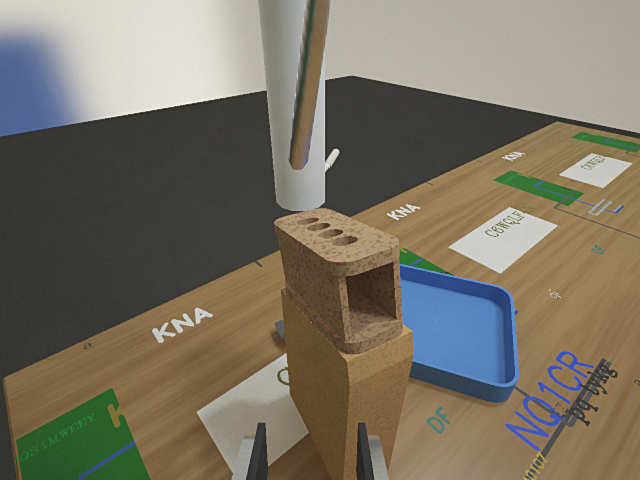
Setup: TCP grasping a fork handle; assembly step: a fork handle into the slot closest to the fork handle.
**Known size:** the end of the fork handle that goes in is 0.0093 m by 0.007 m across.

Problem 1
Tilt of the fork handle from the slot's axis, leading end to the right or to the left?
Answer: Left
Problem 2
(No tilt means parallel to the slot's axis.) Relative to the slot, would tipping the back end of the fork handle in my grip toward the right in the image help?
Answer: No
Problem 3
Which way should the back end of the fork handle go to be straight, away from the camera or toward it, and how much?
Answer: Away from the camera, 26 degrees.
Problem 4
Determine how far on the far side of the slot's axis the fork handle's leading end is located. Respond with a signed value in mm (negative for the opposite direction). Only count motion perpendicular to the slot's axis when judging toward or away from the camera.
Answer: 3.4
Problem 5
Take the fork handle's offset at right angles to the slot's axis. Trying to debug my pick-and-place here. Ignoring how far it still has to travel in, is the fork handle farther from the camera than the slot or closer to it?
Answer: Farther
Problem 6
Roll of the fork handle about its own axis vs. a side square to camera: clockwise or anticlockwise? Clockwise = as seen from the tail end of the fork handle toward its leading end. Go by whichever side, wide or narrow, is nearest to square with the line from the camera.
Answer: Anticlockwise
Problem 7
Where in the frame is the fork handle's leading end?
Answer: [297, 167]
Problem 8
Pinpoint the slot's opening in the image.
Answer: [308, 221]
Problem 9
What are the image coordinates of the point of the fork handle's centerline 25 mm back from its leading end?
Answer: [303, 118]
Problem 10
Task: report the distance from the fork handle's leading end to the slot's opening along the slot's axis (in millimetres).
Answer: 26.2
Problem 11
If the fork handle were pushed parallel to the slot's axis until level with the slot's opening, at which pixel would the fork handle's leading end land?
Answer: [304, 219]
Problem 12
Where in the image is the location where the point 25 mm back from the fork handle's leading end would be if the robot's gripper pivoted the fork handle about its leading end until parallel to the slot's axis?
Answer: [289, 112]
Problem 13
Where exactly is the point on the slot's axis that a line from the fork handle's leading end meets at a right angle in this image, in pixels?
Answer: [300, 168]
